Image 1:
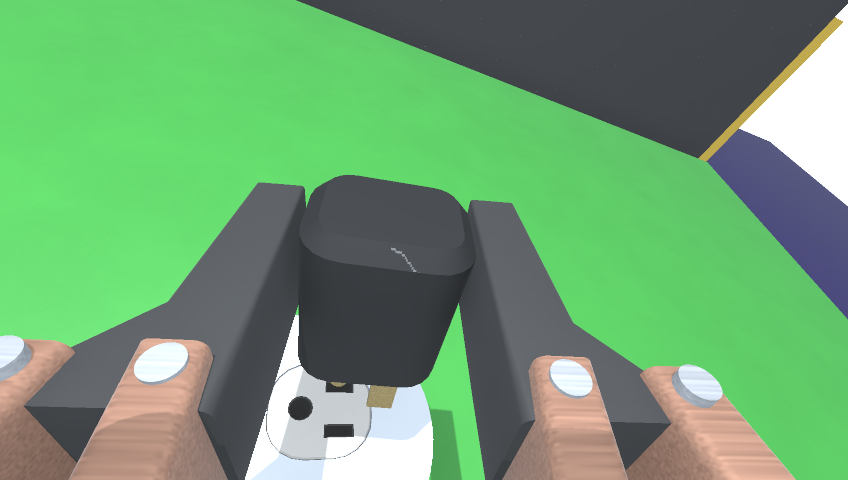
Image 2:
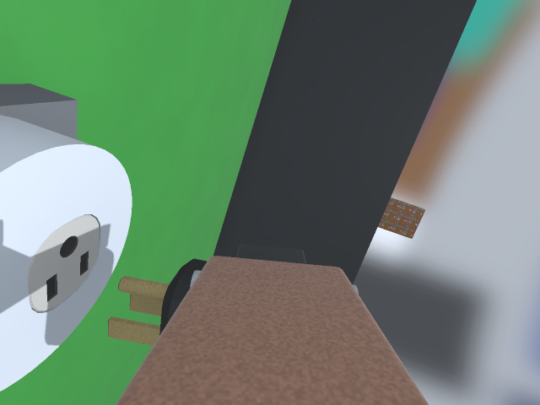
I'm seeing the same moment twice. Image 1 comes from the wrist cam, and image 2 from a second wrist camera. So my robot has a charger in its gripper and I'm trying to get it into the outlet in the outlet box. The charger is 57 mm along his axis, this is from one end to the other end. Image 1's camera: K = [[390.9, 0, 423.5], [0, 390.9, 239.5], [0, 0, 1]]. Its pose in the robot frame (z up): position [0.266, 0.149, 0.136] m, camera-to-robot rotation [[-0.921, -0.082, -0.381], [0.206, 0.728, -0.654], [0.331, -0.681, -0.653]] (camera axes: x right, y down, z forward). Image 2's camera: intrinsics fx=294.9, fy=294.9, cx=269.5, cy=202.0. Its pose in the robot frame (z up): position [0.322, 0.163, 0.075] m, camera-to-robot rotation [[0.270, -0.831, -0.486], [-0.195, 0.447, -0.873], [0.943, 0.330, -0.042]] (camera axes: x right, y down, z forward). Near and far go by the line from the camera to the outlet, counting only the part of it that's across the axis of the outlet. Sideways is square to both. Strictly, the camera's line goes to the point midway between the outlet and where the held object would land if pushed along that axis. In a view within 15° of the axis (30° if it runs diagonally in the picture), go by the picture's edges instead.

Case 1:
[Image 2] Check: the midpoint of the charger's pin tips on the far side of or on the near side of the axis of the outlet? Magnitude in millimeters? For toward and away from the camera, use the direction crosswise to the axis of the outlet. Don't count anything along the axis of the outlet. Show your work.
Image 2: tip at [120, 299], outlet at [69, 262]
Image 1: tip at [361, 381], outlet at [321, 407]
Let g be the gap along the axis, d the offset away from image 2's camera, and s the offset downward in image 2
s ≈ 4.9 mm
In image 2 it looks 18.1 mm out along the axis: 0.86 g + 0.5 d - 0.01 s = 18.1
In image 1 it looks 9.2 mm out along the axis: 0.39 g + 0.8 d - 0.46 s = 9.2
Solving: g = 17.8 mm, d = 5.6 mm
Answer: 5.6 mm to the far side

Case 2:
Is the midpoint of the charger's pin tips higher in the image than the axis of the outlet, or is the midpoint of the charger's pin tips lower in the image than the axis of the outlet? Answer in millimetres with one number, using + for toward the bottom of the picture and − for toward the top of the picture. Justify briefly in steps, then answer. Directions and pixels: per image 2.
Tip at [120, 299], outlet at [69, 262]
Gap along the axis ≈ 17.7 mm
Pushed straight in, it lands at [69, 280]
Its miss has a component of 17.5 px toward the bottom of the picture
Scale that way ≈ 3.6 px/mm
Offset = 17.5 / 3.6 = 4.9 mm
Answer: 4.9

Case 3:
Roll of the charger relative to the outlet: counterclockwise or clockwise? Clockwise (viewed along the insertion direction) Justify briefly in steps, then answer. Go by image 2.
Across its tip, its midline runs from [119, 320] to [121, 276]
Matched to the outlet, that would run from [121, 318] to [119, 278]
So it's rolled about 8° clockwise
Answer: clockwise

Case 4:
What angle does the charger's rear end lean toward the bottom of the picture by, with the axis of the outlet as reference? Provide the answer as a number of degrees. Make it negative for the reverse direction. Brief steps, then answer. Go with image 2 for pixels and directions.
Tip at [120, 299]
10 mm back along its center line: [151, 305]
If it were straight, that would be at [150, 310]
The difference has a component of 5.3 px toward the top of the picture
At about 3.54 px/mm, that's 5.3 / 3.54 = 1.5 mm
Its rear end leans asin(1.5 / 10) = 9° that way, so its tip points toward the bottom of the picture
Answer: -9
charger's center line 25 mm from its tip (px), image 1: [372, 322]
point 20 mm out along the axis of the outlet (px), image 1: [334, 376]
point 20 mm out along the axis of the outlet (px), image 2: [129, 284]
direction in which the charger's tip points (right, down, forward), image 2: [-0.98, -0.19, 0.00]
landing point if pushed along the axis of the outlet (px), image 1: [347, 407]

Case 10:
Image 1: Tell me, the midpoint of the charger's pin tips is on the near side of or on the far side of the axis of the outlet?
far side

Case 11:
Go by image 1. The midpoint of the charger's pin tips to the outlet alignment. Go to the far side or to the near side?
near side

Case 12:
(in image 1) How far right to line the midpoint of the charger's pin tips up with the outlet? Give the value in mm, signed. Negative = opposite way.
-6.9

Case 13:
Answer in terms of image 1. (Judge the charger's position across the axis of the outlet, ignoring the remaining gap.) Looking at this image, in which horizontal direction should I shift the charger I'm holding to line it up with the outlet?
To the left.
